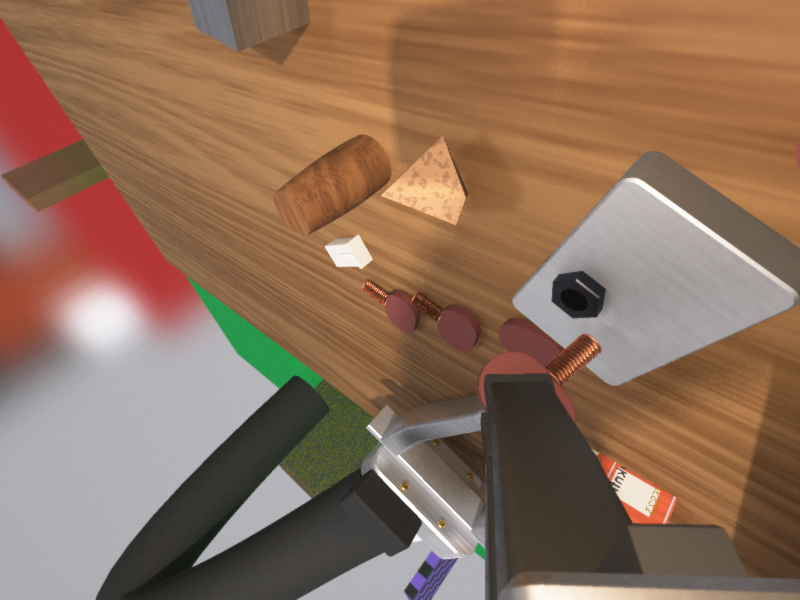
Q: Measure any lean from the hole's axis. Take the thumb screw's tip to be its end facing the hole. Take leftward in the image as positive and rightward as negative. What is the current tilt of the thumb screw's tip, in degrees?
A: -12°
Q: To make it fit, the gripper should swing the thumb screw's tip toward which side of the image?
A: Left
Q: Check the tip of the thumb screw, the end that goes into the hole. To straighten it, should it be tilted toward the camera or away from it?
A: Away from it
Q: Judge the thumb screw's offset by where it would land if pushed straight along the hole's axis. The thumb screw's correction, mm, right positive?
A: -11 mm
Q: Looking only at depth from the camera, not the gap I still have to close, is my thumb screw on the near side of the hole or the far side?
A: It's on the far side.
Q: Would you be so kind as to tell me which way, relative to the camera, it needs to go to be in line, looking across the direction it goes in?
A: Toward the camera
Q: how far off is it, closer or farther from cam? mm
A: farther, 8 mm
